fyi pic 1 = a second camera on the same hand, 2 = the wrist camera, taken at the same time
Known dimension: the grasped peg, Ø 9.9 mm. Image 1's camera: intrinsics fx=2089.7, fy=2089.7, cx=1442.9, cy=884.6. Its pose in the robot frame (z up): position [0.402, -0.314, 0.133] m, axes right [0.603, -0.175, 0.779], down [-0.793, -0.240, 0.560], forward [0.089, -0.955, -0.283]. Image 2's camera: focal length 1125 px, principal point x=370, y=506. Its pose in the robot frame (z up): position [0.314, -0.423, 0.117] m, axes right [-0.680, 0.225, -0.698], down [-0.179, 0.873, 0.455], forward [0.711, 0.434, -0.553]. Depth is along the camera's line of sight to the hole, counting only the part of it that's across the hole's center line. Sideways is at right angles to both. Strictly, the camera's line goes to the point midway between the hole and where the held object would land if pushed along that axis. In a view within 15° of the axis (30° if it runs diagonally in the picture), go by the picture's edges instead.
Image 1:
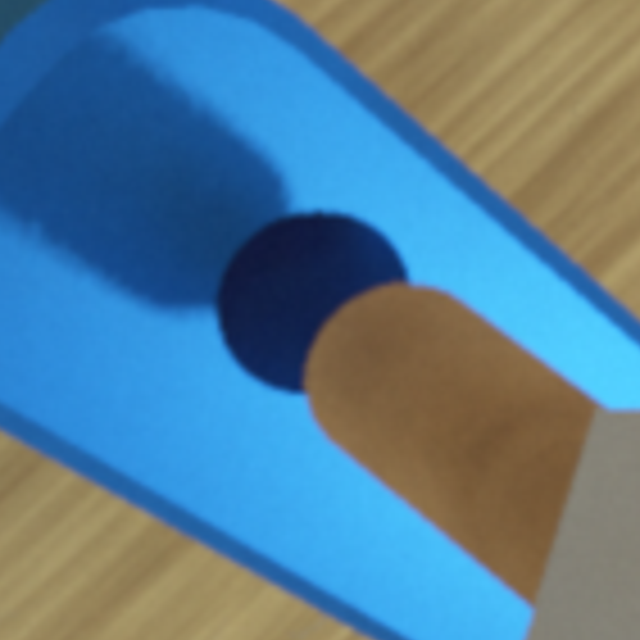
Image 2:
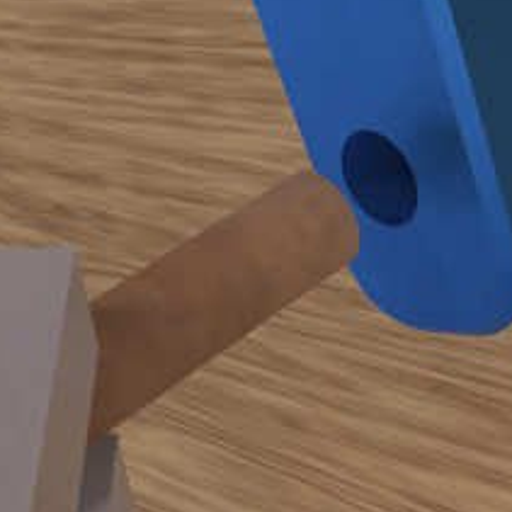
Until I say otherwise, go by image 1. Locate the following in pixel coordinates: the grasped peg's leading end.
x=402, y=375
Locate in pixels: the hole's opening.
x=317, y=304
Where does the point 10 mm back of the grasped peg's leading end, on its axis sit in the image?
x=511, y=460
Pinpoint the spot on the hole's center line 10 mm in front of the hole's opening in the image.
x=419, y=384
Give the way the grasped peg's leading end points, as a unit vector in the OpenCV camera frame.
[-0.74, -0.52, 0.42]
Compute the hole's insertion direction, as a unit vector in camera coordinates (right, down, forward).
[-0.75, -0.52, 0.41]
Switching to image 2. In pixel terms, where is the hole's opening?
x=378, y=179
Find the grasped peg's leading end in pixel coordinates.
x=321, y=218
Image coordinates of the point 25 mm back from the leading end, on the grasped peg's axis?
x=126, y=348
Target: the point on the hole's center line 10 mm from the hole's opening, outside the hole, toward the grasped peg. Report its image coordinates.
x=311, y=223
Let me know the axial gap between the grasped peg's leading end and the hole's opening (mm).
8.7 mm
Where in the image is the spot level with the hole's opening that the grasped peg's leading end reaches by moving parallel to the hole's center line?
x=380, y=180
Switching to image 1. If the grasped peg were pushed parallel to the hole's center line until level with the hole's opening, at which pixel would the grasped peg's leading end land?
x=313, y=306
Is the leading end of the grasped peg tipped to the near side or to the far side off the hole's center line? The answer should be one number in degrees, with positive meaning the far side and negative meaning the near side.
0
